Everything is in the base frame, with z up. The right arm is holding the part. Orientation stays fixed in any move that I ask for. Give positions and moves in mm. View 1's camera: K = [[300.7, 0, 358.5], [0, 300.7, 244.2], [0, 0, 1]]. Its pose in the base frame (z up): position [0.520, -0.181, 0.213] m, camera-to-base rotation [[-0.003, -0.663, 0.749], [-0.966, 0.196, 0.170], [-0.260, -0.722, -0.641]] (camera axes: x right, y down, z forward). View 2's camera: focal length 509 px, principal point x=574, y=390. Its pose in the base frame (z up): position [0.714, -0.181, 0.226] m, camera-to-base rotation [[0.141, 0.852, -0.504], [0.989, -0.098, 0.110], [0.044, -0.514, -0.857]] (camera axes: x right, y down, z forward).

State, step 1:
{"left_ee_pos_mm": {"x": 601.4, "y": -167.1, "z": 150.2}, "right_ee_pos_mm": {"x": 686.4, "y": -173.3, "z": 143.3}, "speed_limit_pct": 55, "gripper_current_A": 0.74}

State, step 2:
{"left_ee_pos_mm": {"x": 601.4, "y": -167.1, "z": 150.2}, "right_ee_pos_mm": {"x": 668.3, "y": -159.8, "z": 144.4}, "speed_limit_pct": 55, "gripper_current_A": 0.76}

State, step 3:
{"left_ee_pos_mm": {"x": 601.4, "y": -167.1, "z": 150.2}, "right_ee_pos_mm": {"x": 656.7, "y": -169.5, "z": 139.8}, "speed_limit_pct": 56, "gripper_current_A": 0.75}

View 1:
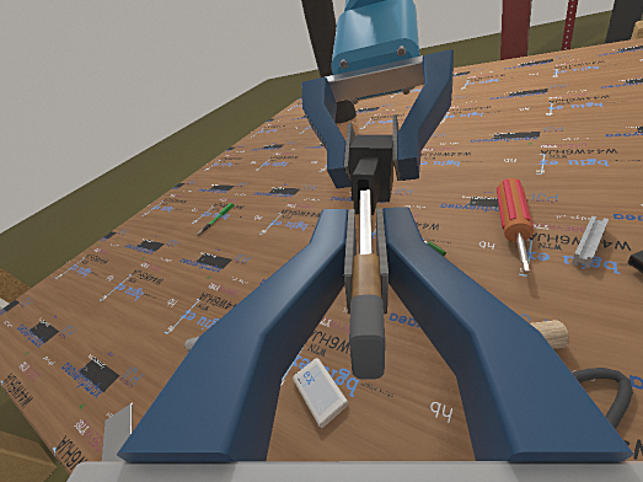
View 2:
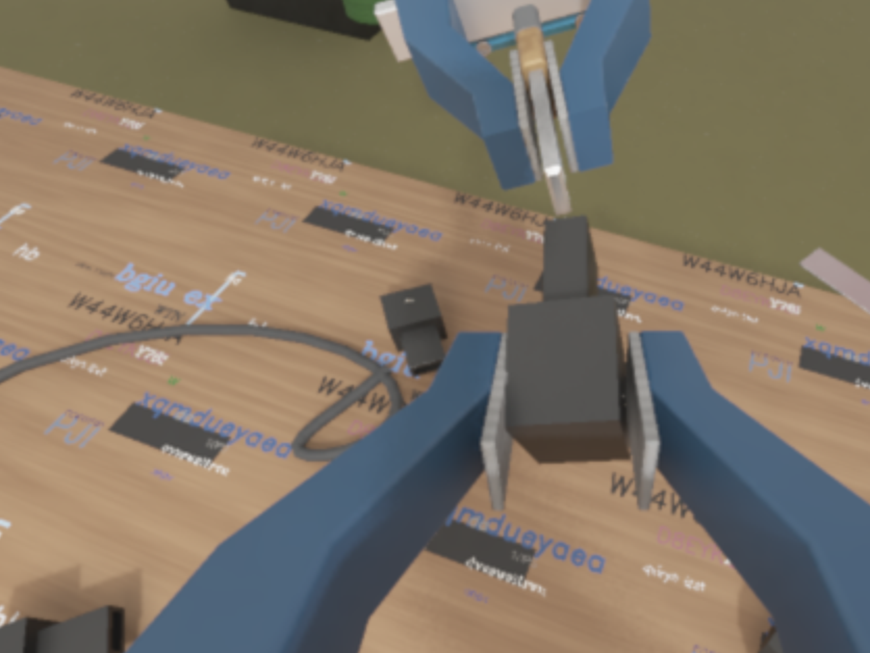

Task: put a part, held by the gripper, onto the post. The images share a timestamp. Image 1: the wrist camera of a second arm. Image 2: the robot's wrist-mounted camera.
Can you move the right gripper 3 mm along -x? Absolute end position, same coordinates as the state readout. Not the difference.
{"x": 653.7, "y": -169.5, "z": 139.8}
